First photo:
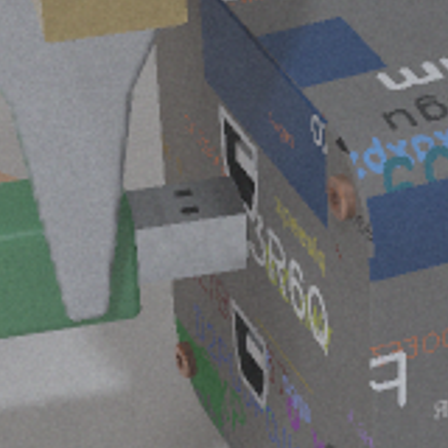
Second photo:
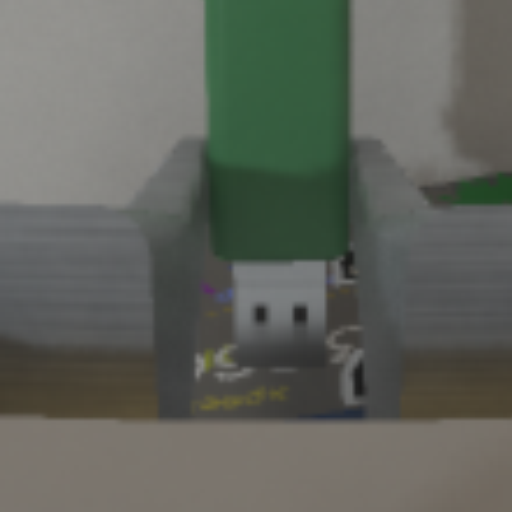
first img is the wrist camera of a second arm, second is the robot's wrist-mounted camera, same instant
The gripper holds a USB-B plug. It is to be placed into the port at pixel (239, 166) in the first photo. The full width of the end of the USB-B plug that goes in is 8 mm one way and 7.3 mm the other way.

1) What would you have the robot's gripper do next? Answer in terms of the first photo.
Swing the USB-B plug's back end 5 degrees toward the bottom of the picture and 8 degrees to the near side, pivoting on its leading end. Shift the USB-B plug 5.9 mm toward the top of the picture and 8.6 mm to the far side. Then slide it straight in.
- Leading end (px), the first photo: x=241, y=224
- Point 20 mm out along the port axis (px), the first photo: x=63, y=209
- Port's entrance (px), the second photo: x=398, y=369
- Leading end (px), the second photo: x=280, y=349
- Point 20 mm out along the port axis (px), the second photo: x=365, y=173
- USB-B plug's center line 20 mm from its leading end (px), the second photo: x=279, y=147
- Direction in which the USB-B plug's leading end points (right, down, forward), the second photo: [0.01, 0.96, 0.27]
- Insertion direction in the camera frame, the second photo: [0.18, 0.95, 0.26]
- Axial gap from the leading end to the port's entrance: 3.8 mm
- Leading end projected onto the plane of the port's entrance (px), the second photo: x=287, y=384
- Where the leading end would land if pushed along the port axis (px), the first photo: x=276, y=215
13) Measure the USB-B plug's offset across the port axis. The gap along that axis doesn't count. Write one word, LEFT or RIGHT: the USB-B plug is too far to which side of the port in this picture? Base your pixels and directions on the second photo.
LEFT
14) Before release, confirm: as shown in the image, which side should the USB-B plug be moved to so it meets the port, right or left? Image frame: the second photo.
Right
